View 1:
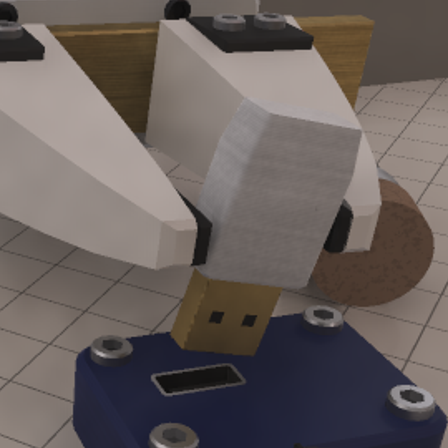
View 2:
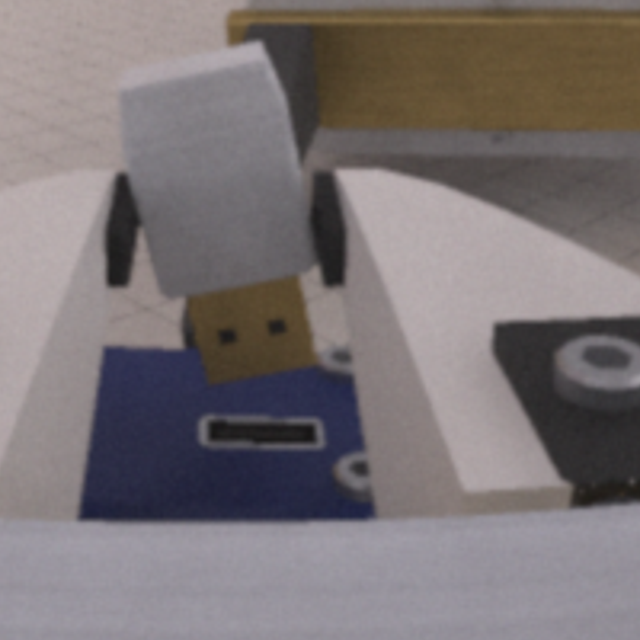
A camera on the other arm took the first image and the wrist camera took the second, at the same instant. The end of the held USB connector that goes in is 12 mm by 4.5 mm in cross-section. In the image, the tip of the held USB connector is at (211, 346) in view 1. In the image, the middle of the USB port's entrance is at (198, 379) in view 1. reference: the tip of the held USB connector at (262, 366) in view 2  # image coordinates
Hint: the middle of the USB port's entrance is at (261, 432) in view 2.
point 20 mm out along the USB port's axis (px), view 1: (213, 259)
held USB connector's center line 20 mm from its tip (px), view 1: (262, 217)
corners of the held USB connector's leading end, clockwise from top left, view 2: (208, 366), (315, 345), (318, 366), (208, 387)
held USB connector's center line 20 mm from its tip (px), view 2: (222, 200)
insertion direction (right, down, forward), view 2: [-0.04, 0.96, 0.29]
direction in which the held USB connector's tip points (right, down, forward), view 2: [0.21, 0.93, 0.29]
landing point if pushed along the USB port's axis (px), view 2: (258, 421)
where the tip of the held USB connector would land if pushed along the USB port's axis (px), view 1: (206, 387)

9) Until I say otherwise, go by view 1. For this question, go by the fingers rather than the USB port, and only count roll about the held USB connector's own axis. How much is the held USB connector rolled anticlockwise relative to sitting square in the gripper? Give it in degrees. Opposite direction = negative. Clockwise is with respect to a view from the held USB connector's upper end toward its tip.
0

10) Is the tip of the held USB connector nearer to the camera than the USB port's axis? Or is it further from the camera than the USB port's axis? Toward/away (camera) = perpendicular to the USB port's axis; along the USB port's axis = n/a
nearer

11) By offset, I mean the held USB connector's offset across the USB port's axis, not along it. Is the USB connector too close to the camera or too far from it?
Too close

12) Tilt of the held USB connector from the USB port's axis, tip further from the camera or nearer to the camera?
nearer

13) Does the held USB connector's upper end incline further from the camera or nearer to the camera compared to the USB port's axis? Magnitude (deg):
8° further

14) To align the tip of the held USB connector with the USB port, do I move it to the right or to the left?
left

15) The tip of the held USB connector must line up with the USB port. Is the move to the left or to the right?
left

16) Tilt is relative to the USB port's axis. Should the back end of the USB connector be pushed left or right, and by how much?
Left, 12°
